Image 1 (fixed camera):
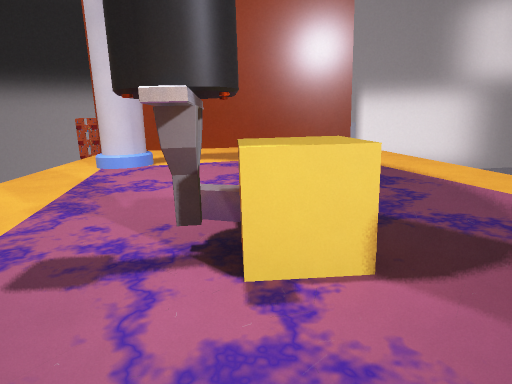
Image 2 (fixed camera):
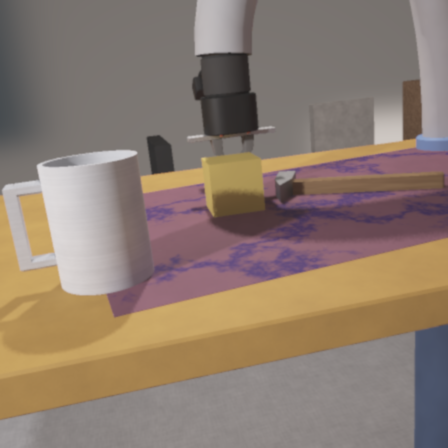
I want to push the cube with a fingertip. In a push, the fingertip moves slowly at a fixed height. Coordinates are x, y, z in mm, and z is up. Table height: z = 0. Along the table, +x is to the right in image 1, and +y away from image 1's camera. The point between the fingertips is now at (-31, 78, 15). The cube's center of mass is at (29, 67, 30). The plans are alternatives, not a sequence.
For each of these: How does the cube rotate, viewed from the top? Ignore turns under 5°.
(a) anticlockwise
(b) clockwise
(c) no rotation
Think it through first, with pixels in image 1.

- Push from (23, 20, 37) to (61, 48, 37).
Center of mass: (298, 198)
Path: (297, 210) to (374, 192)
Looking along the push, its line passes 35 mm right of the center of mass.
Pushing on the right turns it counterclockwise.
Answer: a

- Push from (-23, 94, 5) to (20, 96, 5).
Center of mass: (298, 198)
Path: (208, 230) to (279, 227)
Looking along the push, its line passes 30 mm left of the center of mass.
Pushing on the left turns it clockwise.
Answer: b

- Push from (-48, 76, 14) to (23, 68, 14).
Center of mass: (298, 198)
Path: (157, 226) to (287, 227)
Looking along the push, its line passes 1 mm left of the center of mass.
That leaves almost no lever to turn it.
Answer: c
